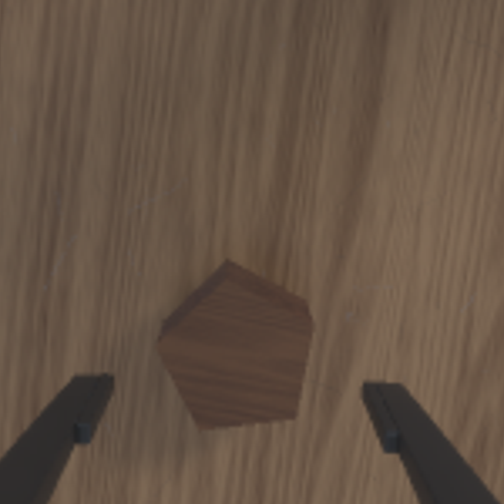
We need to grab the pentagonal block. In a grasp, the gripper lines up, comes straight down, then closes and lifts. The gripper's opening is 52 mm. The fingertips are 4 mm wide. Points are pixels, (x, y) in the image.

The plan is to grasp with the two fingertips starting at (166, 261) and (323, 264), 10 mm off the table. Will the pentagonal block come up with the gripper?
No
